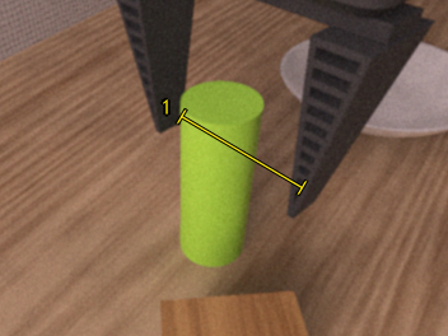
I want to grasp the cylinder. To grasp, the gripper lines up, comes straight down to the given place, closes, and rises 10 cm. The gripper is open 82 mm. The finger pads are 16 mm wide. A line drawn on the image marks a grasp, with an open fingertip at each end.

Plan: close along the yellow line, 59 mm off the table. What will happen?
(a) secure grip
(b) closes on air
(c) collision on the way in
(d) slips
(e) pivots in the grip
a
